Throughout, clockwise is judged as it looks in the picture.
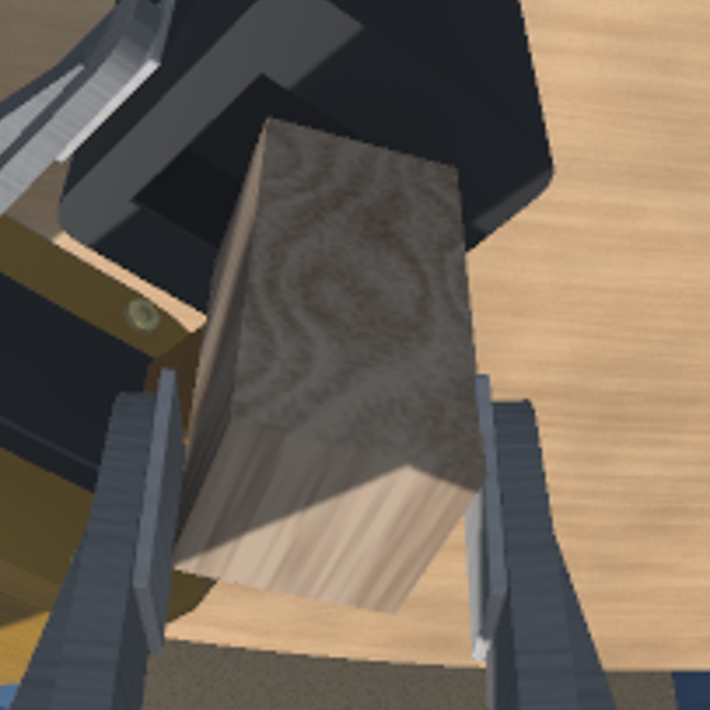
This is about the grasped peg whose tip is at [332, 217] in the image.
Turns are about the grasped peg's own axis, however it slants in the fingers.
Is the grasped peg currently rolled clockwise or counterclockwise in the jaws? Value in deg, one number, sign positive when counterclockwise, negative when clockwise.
-17
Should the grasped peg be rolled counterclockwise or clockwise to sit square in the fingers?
Counterclockwise
